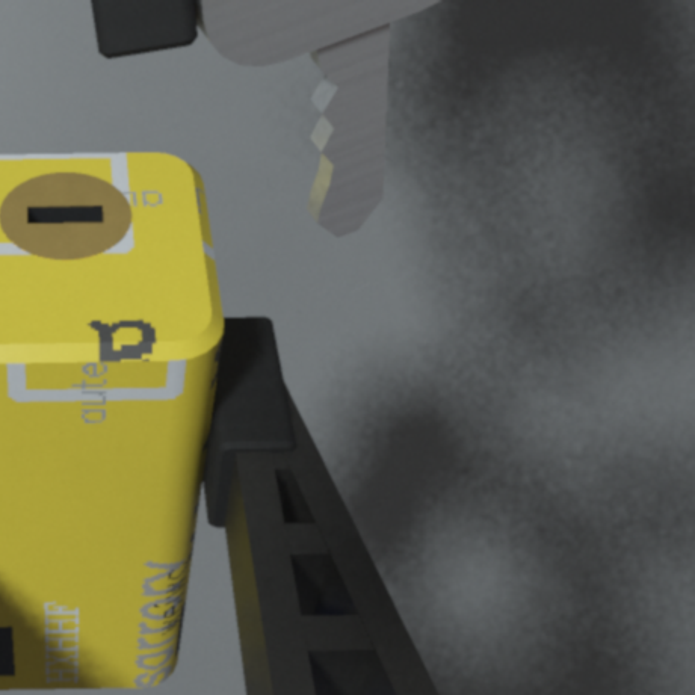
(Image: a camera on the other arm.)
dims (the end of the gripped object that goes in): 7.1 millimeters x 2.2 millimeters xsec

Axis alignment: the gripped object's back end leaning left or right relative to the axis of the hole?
Left
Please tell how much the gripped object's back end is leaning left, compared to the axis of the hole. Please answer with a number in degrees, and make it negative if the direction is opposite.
9
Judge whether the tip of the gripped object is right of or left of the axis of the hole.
Right
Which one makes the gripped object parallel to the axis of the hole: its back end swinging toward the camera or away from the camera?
Away
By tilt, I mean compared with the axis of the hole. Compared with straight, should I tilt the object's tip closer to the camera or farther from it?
Closer to the camera.
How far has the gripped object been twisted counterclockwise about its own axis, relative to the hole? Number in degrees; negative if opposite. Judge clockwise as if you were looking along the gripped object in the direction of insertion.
18
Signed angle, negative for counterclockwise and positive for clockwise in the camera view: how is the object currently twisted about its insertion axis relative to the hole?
-18°
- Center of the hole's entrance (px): (65, 214)
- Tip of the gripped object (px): (342, 226)
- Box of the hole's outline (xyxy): [27, 205, 103, 224]
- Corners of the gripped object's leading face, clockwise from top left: (327, 223), (347, 215), (358, 230), (337, 237)
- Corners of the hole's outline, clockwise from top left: (27, 206), (102, 205), (103, 222), (27, 224)
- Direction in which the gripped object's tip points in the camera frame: [0.18, 0.60, 0.78]
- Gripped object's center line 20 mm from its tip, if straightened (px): (382, 47)
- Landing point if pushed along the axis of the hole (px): (342, 229)
